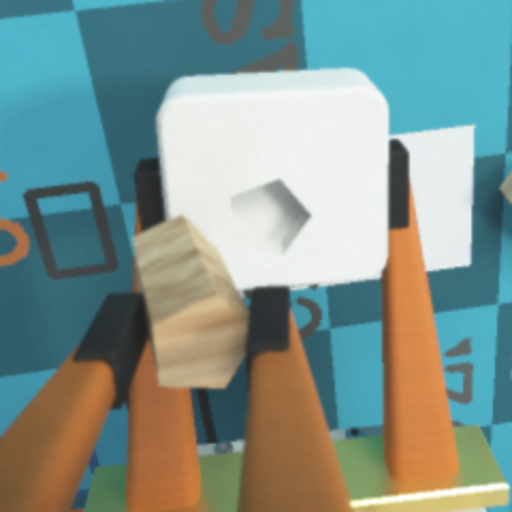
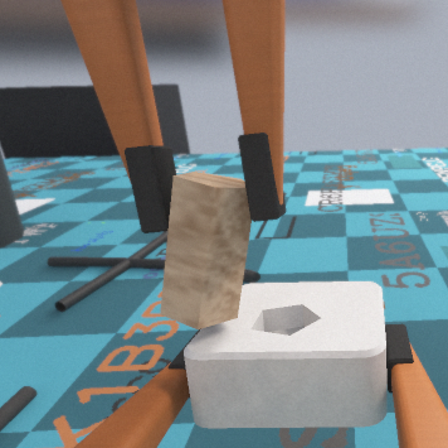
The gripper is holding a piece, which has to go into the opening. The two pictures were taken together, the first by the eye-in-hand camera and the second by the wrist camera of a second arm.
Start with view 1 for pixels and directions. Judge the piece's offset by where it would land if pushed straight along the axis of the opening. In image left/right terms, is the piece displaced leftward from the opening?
Yes

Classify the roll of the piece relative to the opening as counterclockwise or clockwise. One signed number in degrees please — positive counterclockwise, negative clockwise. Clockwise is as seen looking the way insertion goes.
1

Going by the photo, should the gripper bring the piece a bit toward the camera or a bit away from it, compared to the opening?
A bit toward the camera, 6 mm.

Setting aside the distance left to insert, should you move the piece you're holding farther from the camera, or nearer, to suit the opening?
Nearer

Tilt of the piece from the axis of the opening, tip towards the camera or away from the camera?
Away
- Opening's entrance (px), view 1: (268, 218)
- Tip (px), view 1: (172, 255)
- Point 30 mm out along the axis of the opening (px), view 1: (278, 307)
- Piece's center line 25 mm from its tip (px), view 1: (197, 330)
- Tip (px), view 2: (200, 310)
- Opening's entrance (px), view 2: (285, 318)
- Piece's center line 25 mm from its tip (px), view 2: (214, 199)
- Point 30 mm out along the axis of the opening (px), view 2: (275, 188)
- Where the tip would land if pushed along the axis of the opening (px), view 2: (203, 328)
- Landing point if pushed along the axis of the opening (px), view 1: (174, 244)

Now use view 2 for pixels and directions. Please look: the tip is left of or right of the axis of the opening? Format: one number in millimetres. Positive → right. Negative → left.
-18
